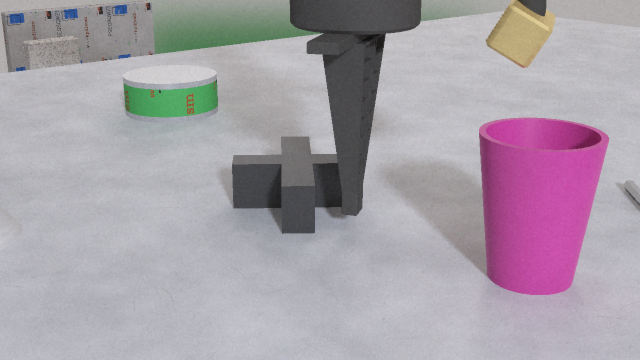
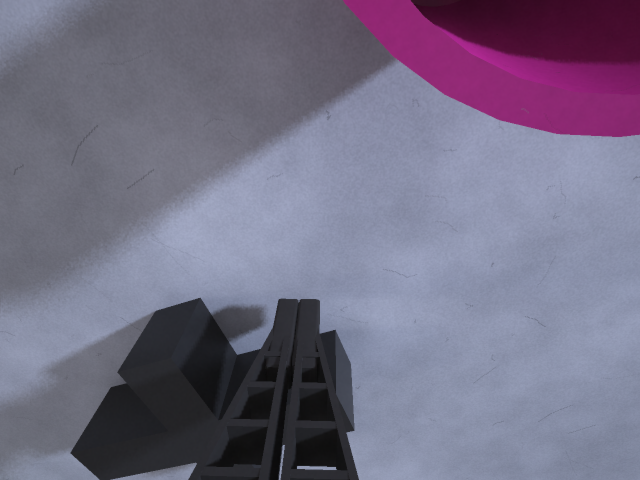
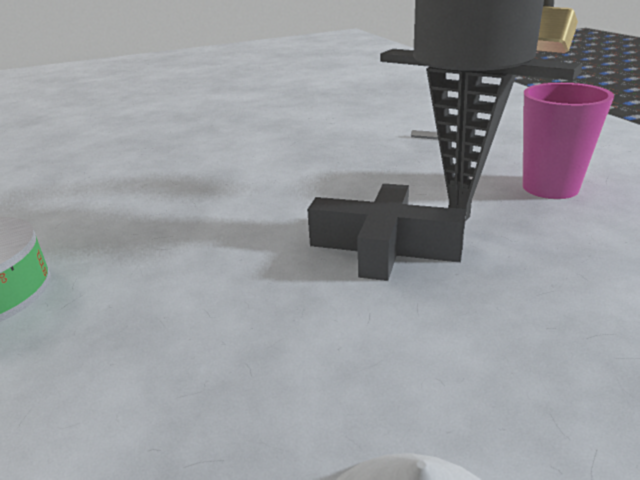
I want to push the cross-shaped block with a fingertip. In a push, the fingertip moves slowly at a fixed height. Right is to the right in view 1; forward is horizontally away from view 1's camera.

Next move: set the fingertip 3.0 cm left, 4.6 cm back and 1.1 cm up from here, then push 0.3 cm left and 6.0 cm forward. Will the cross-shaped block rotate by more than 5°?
No.
